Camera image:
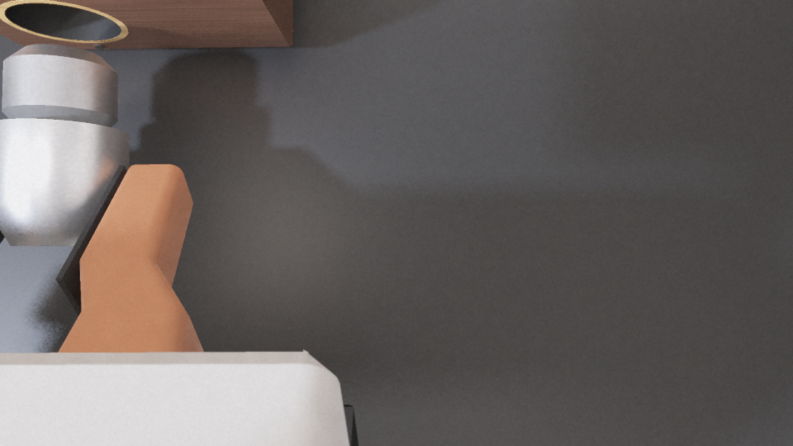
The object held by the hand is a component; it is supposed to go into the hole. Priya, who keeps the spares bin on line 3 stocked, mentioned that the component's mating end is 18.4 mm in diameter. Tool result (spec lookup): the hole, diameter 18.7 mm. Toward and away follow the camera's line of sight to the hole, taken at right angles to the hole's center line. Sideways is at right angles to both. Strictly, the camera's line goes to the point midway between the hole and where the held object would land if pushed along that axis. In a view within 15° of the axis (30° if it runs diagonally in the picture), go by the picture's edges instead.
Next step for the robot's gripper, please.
It's lined up and straight, so push it straight in.
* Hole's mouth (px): (65, 23)
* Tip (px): (63, 55)
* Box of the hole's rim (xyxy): [4, 2, 121, 40]
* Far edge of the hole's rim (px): (64, 38)
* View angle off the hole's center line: 71 deg
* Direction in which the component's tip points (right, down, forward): [-0.01, -1.00, 0.06]
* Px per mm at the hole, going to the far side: 1.8
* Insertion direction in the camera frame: [-0.01, -1.00, 0.06]
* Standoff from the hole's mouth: 6.1 mm
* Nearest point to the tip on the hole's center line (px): (64, 55)
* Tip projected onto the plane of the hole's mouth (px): (64, 23)
